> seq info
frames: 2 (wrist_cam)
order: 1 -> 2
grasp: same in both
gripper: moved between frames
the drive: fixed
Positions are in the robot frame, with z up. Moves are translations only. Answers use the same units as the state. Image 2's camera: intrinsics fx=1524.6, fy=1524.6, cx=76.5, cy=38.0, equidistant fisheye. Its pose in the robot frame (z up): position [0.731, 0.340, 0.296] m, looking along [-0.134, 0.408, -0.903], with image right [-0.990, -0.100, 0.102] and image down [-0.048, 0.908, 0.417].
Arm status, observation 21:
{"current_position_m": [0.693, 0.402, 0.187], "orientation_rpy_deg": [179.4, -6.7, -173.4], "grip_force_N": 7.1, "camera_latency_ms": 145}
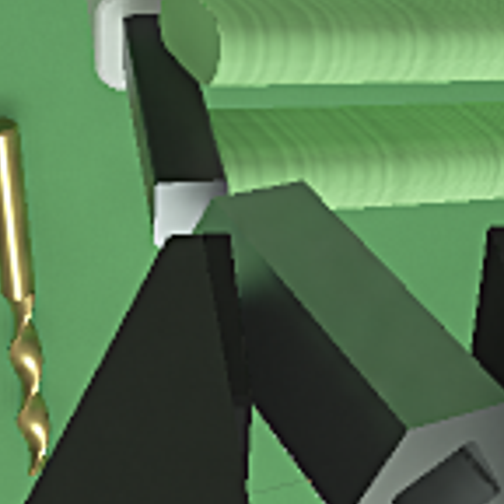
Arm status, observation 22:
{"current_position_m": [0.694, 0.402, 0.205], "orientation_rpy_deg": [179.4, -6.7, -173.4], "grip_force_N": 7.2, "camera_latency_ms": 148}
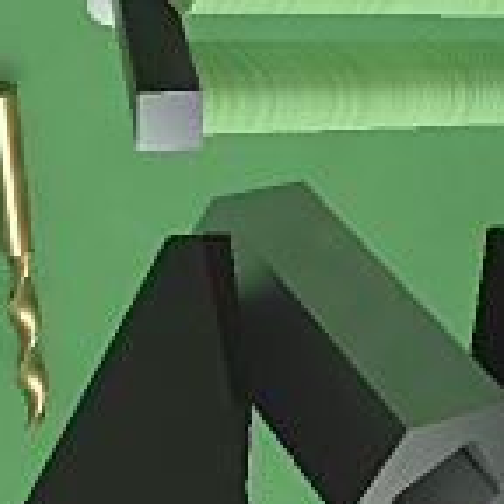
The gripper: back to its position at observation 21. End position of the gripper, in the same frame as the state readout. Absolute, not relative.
[0.693, 0.402, 0.187]
